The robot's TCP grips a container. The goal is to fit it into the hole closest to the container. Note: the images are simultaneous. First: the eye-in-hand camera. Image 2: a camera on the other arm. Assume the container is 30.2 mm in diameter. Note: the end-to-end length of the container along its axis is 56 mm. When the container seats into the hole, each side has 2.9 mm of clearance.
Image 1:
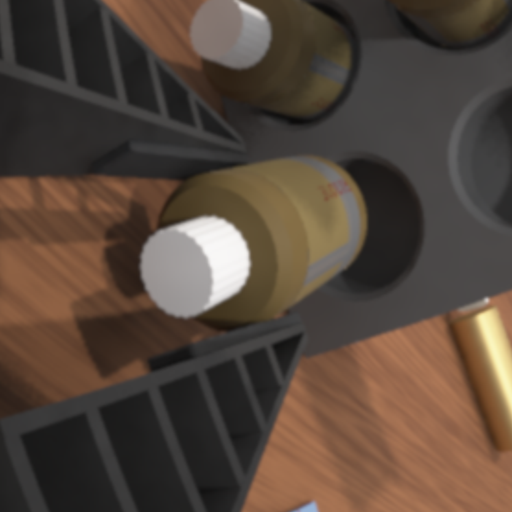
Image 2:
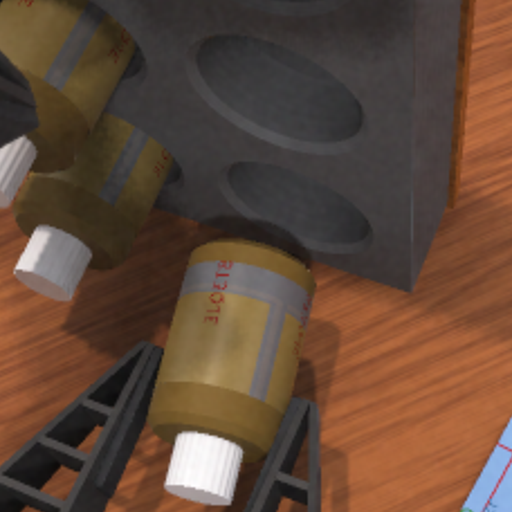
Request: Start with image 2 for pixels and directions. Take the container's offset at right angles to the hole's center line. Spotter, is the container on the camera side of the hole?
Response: No
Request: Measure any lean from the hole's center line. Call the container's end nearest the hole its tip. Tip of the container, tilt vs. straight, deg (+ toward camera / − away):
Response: -3°
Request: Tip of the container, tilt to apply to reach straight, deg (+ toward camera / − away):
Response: 3°
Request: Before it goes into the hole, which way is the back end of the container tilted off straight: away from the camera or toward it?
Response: The back end is tilted 3° toward the camera.
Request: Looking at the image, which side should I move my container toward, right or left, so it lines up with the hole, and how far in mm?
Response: Right, 3.2 mm
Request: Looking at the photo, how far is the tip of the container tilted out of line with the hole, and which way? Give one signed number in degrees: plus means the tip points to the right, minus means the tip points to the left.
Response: -9°
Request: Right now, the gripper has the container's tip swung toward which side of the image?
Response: Left
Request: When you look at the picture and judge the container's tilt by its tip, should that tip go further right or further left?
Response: The tip should go further right.
